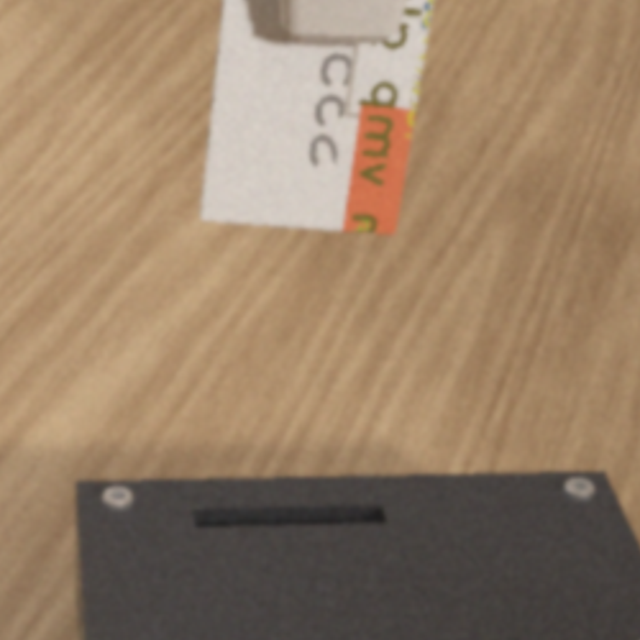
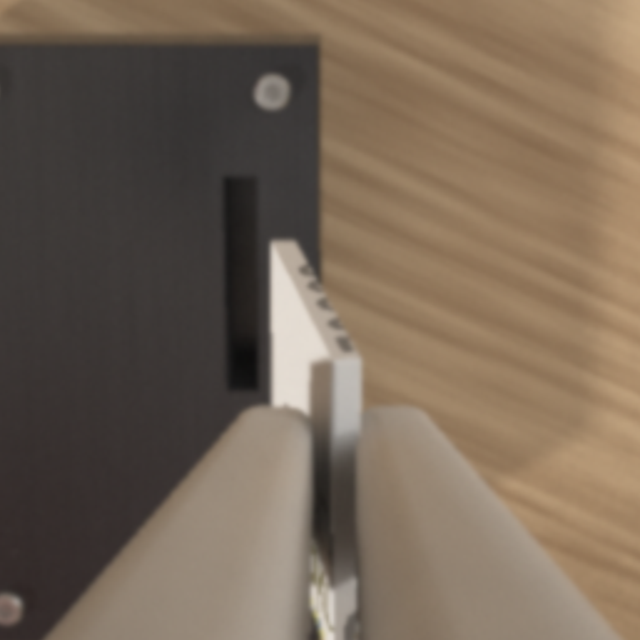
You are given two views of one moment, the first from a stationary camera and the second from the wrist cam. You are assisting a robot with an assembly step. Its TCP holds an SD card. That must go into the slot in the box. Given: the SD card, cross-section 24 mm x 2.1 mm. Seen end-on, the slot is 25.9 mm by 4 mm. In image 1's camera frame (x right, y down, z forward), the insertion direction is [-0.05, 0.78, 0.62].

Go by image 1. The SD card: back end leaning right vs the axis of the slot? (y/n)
Yes
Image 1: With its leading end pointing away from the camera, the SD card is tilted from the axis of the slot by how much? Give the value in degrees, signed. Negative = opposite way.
-11
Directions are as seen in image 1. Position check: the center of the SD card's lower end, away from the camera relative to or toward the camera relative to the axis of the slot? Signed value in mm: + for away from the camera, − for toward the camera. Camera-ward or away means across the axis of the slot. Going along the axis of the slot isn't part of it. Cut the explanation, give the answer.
5.9
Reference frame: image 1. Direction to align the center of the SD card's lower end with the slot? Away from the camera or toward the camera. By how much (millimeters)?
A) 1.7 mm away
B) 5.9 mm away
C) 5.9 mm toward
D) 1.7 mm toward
C
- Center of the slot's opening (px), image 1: (289, 516)
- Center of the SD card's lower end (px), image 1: (297, 225)
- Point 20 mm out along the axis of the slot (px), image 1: (301, 390)
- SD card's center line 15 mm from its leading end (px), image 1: (314, 102)
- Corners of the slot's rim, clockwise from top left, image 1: (191, 509), (382, 505), (387, 523), (194, 527)
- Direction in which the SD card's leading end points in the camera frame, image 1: [-0.11, 0.88, 0.47]
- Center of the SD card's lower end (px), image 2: (283, 365)
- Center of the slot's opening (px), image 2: (241, 285)
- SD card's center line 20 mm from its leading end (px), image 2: (318, 450)
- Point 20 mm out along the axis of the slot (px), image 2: (230, 326)
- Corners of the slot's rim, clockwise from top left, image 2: (222, 176), (257, 176), (259, 390), (226, 390)
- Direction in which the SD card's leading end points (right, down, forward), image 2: [-0.17, -0.29, 0.94]
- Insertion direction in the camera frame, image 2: [0.00, -0.22, 0.97]
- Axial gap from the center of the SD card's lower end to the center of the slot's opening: 39.8 mm
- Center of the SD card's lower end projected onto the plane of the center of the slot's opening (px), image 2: (294, 275)
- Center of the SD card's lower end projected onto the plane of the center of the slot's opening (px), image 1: (274, 488)
